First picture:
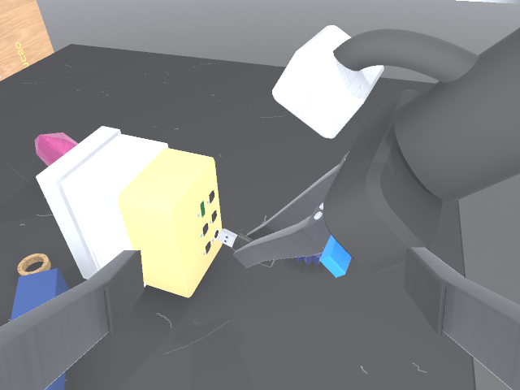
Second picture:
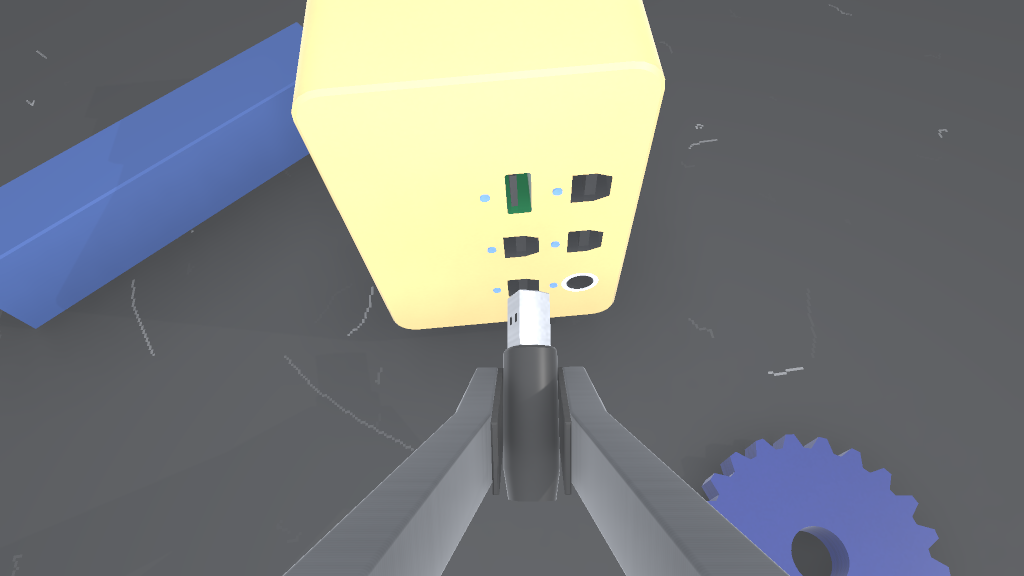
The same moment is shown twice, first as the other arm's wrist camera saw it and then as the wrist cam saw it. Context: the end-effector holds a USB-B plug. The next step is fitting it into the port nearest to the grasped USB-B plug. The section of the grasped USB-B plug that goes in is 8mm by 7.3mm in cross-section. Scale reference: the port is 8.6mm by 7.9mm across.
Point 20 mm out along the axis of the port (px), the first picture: [231, 235]
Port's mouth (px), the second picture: [521, 246]
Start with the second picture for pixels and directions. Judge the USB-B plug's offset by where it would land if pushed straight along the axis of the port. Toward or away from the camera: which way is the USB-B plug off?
Away from the camera
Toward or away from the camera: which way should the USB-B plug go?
Toward the camera
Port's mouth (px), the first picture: [205, 229]
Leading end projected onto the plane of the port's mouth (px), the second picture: [524, 249]
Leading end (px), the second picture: [529, 294]
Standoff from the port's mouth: 11.9 mm
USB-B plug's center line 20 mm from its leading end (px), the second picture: [530, 387]
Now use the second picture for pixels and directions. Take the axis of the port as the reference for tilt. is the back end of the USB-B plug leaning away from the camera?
yes
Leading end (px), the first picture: [221, 233]
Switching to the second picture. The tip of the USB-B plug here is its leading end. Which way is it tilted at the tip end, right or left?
right
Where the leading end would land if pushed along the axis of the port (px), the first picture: [206, 229]
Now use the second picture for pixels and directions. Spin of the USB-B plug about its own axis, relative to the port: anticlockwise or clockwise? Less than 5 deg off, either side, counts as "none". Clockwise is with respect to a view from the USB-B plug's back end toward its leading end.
Clockwise
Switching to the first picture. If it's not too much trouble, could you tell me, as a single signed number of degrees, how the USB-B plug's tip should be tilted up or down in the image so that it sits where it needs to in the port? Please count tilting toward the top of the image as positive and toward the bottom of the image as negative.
-12.0°
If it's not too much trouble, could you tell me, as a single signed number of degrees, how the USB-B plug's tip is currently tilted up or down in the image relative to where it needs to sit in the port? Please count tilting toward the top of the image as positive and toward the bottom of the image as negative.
+12.0°
